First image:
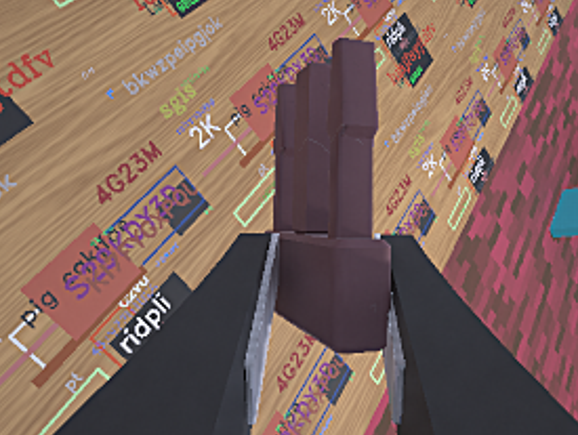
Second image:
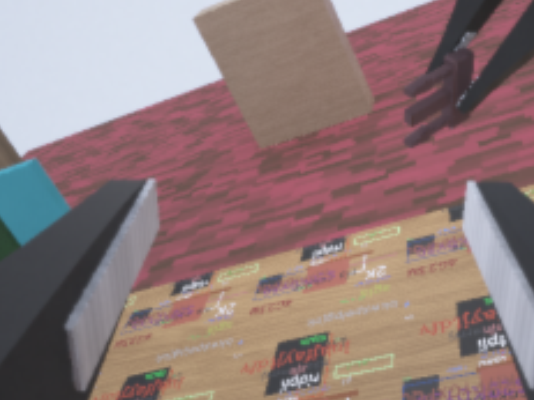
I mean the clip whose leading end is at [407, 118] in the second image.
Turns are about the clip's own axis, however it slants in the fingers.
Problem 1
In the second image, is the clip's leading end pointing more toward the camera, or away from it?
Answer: toward
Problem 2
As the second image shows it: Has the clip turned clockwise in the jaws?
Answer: no
